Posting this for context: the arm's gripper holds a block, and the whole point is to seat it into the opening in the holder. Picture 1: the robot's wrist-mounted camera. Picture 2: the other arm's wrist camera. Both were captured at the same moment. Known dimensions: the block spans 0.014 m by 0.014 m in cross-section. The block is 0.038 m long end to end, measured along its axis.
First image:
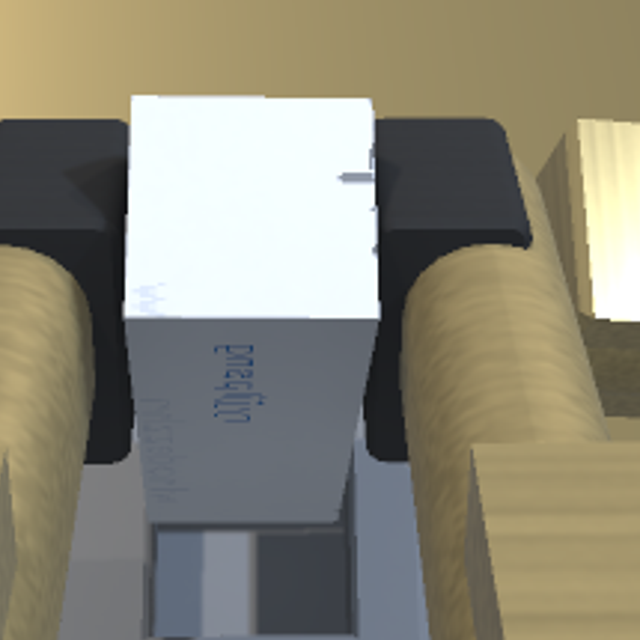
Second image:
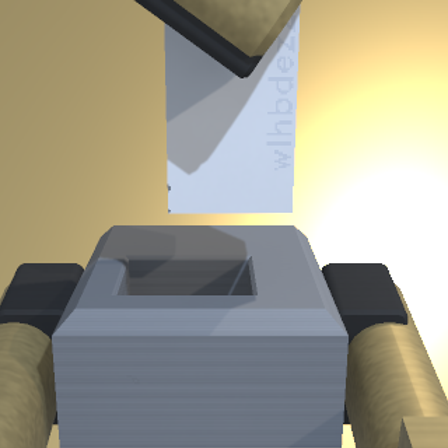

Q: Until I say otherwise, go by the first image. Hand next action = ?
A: Shift the block 5.2 mm toward the camera. Then slide it straight in.
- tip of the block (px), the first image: (242, 433)
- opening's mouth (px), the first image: (250, 535)
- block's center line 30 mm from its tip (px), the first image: (249, 264)
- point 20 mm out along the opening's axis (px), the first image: (249, 451)
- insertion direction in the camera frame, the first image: [-0.03, 0.42, 0.91]
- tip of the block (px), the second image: (229, 199)
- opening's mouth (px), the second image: (186, 273)
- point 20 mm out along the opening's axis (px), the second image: (184, 107)
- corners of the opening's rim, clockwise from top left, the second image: (128, 256), (248, 256), (253, 293), (115, 293)
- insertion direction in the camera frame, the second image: [0.00, 0.93, 0.36]
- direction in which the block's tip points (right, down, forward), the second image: [0.00, 0.93, 0.38]
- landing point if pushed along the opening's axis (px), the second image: (228, 272)
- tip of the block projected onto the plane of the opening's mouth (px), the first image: (243, 472)
